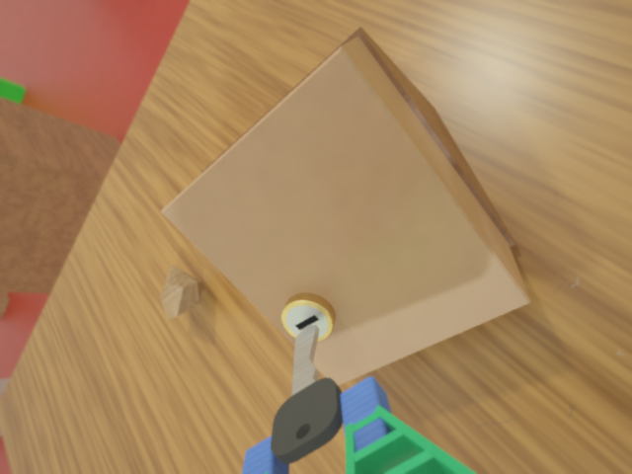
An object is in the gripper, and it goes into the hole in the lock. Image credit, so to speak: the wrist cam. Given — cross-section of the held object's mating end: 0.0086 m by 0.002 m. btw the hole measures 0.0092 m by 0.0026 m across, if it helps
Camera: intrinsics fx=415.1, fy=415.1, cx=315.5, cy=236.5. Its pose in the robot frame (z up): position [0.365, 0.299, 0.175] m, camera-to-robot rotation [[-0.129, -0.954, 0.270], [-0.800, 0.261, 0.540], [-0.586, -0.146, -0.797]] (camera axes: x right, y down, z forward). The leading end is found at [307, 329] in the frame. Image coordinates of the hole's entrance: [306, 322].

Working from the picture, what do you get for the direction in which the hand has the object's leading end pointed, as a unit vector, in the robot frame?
[0.54, 0.45, -0.71]
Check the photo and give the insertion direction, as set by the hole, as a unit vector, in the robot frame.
[0.66, 0.17, -0.73]
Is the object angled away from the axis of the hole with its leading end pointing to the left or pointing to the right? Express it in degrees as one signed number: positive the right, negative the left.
-9
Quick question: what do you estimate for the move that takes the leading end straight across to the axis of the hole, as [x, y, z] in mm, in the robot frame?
[0.9, 0.1, 0.8]
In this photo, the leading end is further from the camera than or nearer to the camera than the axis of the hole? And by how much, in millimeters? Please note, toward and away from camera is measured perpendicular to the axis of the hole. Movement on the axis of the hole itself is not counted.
0.8 mm further
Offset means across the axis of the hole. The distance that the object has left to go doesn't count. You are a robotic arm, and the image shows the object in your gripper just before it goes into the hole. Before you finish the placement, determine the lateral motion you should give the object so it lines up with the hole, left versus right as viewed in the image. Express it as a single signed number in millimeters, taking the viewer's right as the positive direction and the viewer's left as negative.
-0.9 mm
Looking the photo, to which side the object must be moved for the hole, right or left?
Left
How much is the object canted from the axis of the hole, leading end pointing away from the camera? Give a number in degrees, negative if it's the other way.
16
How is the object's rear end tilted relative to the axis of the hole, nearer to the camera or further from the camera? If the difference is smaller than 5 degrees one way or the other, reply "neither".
Nearer
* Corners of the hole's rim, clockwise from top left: [294, 325], [314, 314], [319, 319], [299, 330]
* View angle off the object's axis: 29 degrees
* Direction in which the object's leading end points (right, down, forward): [-0.02, -0.29, 0.96]
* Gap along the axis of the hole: 1.9 mm
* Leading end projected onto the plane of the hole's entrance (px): [308, 325]
